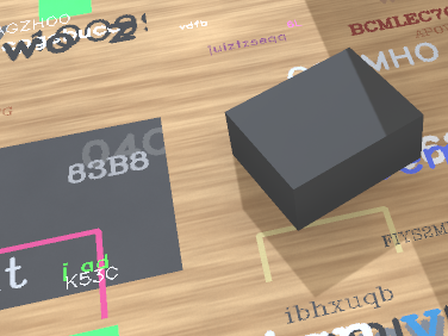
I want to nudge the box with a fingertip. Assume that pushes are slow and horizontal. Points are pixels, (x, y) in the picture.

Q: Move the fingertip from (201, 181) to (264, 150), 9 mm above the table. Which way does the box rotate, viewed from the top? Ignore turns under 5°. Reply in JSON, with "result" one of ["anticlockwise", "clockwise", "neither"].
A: {"result": "clockwise"}
